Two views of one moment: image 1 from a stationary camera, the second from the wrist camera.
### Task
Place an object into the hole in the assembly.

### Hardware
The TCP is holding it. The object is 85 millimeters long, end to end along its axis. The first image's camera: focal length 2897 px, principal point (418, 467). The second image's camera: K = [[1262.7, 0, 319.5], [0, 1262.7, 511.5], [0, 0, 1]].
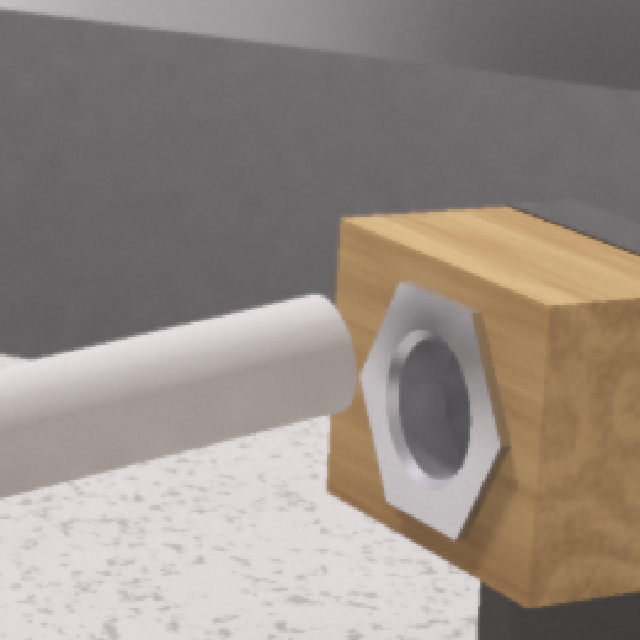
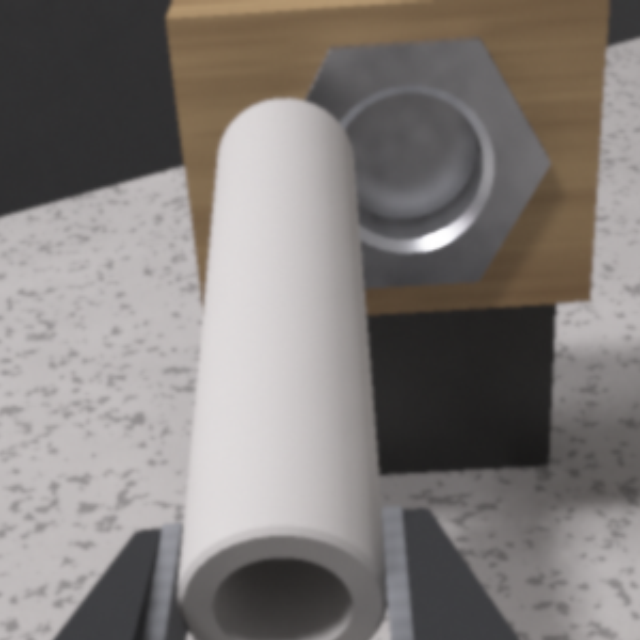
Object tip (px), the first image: (326, 353)
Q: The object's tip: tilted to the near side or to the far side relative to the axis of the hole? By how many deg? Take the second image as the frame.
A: Near side, 8°
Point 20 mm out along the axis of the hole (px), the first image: (314, 422)
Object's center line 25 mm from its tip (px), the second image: (285, 257)
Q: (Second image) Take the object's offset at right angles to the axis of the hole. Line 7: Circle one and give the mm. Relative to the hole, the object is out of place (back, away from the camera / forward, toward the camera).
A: Forward, toward the camera, 5.6 mm
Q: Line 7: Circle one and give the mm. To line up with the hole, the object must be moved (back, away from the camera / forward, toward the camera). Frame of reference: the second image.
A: Back, away from the camera, 5.6 mm
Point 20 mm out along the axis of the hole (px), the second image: (418, 223)
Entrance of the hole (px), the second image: (408, 172)
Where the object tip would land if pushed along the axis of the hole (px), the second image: (286, 144)
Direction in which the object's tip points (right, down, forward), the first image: [0.85, -0.23, 0.47]
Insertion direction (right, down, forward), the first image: [0.85, -0.10, 0.51]
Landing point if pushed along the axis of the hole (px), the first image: (372, 349)
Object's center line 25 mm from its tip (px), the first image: (184, 388)
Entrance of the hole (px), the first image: (427, 410)
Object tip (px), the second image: (285, 163)
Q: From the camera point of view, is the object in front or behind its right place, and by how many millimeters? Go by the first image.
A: Behind, 15.0 mm
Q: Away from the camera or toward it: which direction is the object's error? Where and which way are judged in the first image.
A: Away from the camera.
